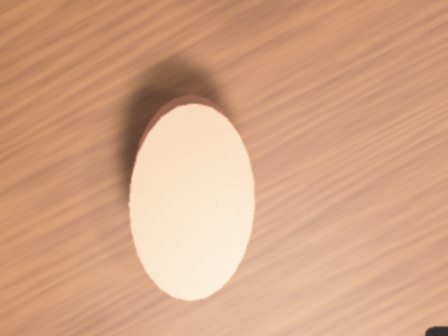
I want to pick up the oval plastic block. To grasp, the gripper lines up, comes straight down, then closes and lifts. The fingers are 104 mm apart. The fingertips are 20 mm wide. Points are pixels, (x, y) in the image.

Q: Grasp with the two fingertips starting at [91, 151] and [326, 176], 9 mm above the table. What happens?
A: It's held firmly, and lifts cleanly.
